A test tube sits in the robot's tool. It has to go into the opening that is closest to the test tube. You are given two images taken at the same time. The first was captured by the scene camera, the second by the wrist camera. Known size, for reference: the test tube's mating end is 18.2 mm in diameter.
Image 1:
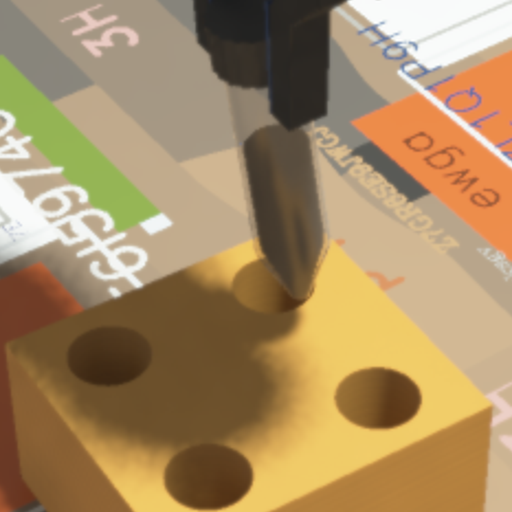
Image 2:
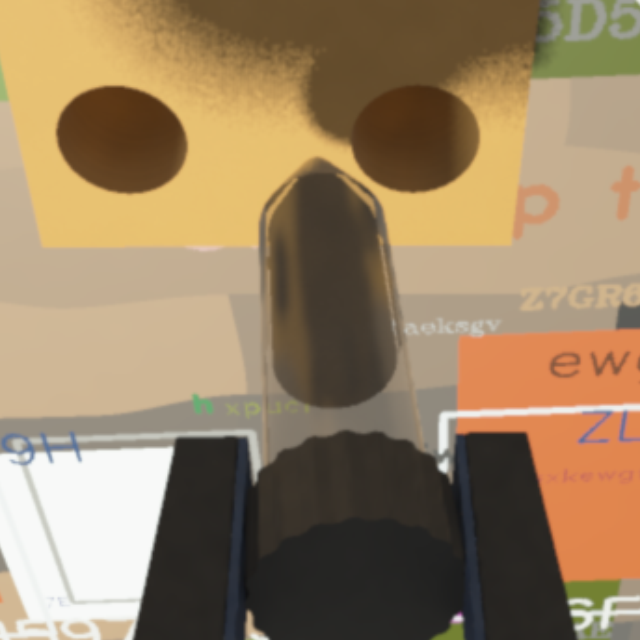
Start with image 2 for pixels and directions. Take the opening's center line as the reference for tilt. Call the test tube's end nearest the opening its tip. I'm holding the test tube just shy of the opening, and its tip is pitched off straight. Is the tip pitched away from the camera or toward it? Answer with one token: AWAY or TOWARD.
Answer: AWAY
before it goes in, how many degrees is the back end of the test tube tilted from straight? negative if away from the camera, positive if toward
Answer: +6°
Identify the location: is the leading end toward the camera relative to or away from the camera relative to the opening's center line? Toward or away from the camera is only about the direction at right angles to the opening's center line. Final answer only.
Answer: toward
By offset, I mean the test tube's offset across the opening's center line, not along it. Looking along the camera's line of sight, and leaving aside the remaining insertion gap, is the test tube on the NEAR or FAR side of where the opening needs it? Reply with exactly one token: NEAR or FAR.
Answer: NEAR
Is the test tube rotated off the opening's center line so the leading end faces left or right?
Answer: left
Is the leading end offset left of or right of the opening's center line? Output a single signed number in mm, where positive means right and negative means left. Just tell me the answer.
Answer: -15.4
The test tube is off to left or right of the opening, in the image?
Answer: Left
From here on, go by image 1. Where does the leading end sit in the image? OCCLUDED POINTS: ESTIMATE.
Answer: [300, 293]
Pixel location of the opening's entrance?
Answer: [273, 284]
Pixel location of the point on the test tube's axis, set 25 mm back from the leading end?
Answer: [287, 215]
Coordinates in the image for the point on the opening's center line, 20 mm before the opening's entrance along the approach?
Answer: [272, 224]
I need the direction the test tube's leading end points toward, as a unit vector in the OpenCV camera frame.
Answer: [0.13, 0.73, 0.67]
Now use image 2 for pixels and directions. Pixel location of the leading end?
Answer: [316, 169]
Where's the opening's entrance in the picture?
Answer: [415, 141]
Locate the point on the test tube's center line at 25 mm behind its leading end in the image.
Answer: [325, 263]
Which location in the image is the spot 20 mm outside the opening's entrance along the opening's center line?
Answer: [421, 219]
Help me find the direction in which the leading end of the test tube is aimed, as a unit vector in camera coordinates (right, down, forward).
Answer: [-0.08, -0.63, 0.77]
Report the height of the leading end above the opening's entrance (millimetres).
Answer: 10.2
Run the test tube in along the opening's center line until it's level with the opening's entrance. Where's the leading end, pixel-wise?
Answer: [317, 131]
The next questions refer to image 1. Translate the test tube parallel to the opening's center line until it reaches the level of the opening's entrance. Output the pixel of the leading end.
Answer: [300, 324]
